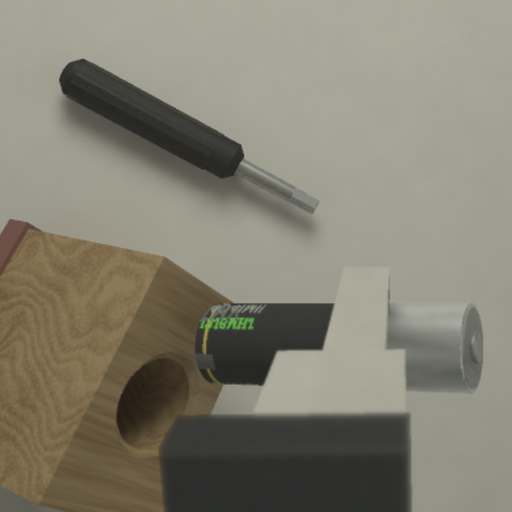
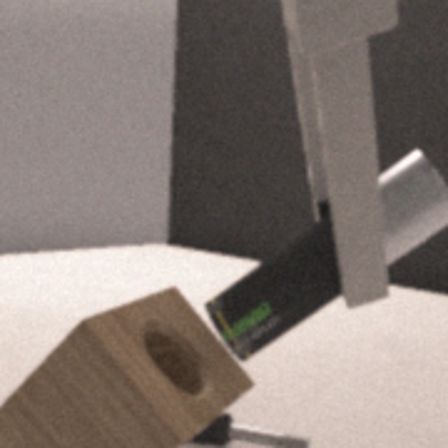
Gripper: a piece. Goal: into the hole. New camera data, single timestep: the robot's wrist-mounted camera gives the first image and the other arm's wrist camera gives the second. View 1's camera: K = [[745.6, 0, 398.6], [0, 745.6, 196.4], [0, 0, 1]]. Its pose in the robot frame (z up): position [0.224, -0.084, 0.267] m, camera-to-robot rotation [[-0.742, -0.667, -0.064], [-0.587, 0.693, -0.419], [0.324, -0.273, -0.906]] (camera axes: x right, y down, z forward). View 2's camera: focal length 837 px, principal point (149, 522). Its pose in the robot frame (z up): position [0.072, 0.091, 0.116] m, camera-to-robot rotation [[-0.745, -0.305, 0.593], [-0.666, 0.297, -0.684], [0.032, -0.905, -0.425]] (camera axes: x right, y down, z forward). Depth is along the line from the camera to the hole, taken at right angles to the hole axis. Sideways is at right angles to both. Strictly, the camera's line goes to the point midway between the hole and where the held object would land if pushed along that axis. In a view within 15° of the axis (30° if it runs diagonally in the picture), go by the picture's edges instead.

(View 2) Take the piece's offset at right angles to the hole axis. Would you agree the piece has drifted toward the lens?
No
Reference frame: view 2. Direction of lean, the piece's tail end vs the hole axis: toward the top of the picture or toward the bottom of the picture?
down
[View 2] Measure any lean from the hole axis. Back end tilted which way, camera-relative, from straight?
Away from the camera.
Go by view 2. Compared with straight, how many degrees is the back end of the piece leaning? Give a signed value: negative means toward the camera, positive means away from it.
+13°
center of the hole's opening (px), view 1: (159, 404)
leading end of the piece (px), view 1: (217, 343)
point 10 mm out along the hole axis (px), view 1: (186, 414)
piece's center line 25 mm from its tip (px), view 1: (301, 344)
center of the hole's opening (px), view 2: (177, 358)
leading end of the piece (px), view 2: (223, 333)
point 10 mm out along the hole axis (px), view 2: (202, 336)
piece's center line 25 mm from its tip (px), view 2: (295, 283)
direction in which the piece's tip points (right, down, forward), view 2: [-0.80, 0.50, 0.34]
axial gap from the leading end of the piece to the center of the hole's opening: 7.8 mm
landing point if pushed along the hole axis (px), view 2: (205, 349)
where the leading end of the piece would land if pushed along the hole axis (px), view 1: (196, 337)
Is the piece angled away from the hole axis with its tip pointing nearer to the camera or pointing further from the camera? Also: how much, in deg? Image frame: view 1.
8° nearer
